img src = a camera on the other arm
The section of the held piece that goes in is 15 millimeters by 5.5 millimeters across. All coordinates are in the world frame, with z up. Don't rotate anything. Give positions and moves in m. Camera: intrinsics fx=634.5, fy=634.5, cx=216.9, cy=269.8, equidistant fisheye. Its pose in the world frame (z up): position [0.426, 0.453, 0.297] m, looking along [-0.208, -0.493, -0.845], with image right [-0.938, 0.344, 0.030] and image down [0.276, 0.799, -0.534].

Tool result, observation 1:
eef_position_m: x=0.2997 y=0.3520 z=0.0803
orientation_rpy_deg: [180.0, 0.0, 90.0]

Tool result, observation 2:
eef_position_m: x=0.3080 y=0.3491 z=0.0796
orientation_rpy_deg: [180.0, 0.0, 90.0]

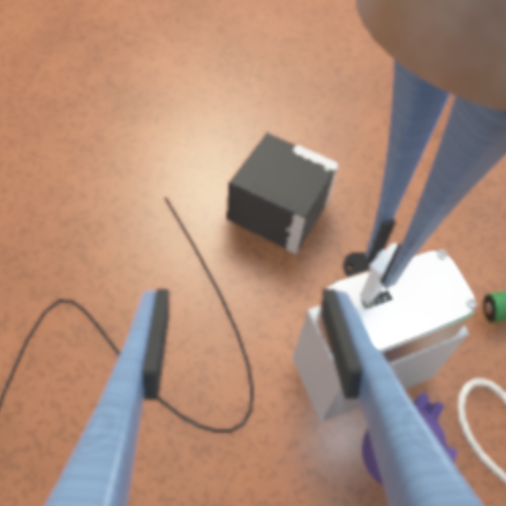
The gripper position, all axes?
x=0.3080 y=0.3491 z=0.0796
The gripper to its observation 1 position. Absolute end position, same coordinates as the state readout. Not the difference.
x=0.2997 y=0.3520 z=0.0803
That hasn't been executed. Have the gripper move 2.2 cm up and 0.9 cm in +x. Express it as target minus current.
x=0.0090 y=0.0000 z=0.0220
